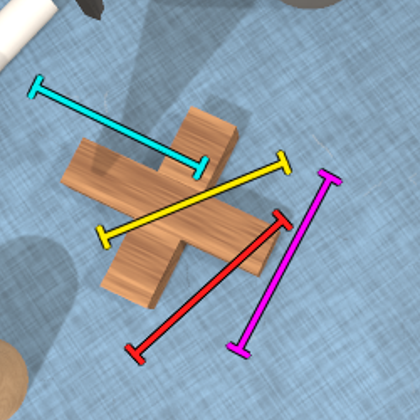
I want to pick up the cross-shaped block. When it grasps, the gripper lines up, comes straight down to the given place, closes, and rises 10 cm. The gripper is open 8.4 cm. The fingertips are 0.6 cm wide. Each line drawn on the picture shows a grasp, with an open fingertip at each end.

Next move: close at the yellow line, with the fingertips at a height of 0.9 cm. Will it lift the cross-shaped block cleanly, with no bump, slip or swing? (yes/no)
yes
